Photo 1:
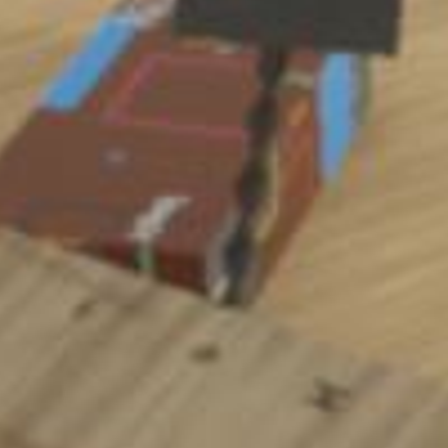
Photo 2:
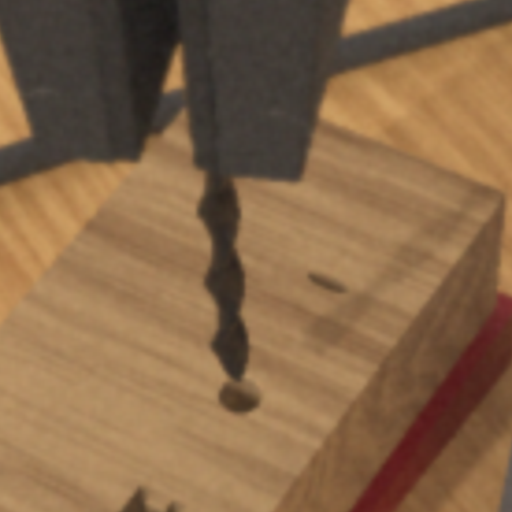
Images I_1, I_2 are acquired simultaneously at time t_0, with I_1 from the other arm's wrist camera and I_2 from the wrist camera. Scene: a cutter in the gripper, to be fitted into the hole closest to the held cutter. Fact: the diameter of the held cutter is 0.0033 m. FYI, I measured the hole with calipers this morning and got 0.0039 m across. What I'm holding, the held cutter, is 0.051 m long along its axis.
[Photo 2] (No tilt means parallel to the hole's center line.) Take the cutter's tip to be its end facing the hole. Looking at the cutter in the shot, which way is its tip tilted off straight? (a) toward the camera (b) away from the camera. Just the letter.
b
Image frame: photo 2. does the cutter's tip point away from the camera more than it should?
yes
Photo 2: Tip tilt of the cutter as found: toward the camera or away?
As found, the tip is tilted 4° away from the camera.
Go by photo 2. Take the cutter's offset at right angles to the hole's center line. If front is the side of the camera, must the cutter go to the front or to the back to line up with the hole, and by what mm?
To the back, 2.3 mm.
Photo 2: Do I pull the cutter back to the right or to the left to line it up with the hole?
right
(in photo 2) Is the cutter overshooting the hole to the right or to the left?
left
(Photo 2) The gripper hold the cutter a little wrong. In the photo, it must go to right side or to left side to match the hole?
Right side
